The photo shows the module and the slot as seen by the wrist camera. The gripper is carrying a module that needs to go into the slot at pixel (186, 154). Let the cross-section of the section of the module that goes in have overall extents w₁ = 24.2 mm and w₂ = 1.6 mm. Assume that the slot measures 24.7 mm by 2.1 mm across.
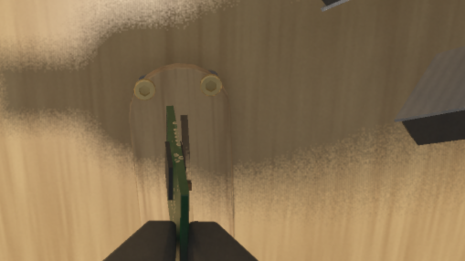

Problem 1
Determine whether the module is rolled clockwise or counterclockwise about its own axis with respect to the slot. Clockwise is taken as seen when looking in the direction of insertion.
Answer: Clockwise

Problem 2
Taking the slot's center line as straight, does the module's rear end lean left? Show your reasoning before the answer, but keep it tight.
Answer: Tip at [169, 151]
30 mm back along its center line: [180, 226]
If it were straight, that would be at [165, 213]
The difference has a component of 15.3 px right
At about 5.17 px/mm, that's 15.3 / 5.17 = 3.0 mm
Its rear end leans asin(3.0 / 30) = 6° that way, so its tip points left
Final answer: No

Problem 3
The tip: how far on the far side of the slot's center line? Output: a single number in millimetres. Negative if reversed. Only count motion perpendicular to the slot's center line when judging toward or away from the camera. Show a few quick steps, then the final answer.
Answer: Tip at [169, 151], slot at [186, 154]
Gap along the axis ≈ 28.4 mm
Pushed straight in, it lands at [172, 111]
Its miss has a component of 42.2 px closer to the camera
Scale that way ≈ 3.18 px/mm
Offset = 42.2 / 3.18 = 13.3 mm
Final answer: -13.3

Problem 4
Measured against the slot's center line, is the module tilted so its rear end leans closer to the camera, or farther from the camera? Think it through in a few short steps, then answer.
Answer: If it were straight, the module would be seen about 24° from end-on
It's seen about 30° from end-on
Its rear end leans 30 - 24 = 6° farther from the camera, so its tip points closer to the camera
Final answer: Farther
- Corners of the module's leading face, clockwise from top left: [166, 105], [173, 105], [172, 192], [166, 192]
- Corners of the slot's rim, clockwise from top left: [180, 115], [187, 114], [192, 190], [185, 191]
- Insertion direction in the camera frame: [0.09, -0.43, 0.90]
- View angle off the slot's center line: 24°
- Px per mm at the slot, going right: 3.4
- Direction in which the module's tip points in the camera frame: [-0.01, -0.52, 0.85]
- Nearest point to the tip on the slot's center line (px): [186, 199]
